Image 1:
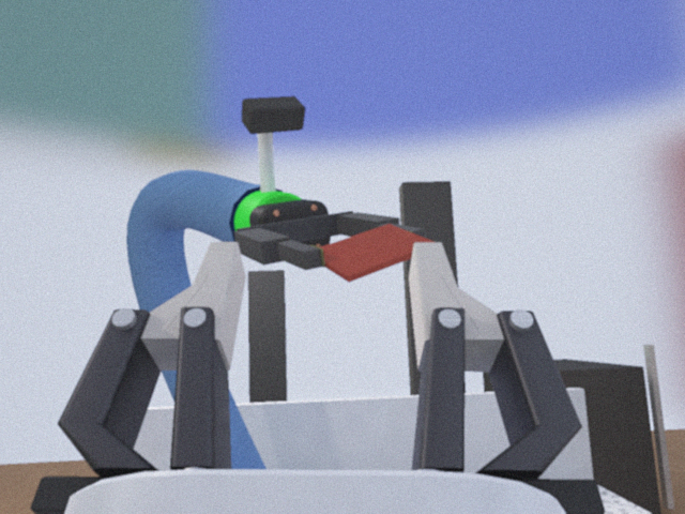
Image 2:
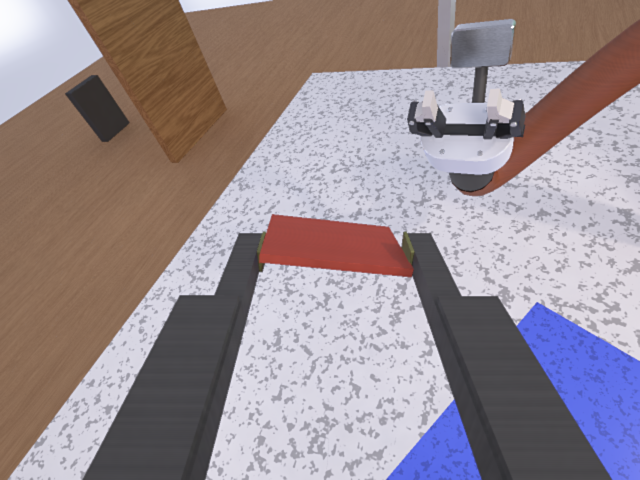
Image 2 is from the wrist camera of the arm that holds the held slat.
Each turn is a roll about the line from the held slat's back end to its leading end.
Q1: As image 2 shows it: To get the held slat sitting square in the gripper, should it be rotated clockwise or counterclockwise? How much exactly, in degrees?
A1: 7 deg counterclockwise
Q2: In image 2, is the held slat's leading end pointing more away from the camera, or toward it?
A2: Away
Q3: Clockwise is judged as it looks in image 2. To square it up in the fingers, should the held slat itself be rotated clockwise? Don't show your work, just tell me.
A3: No
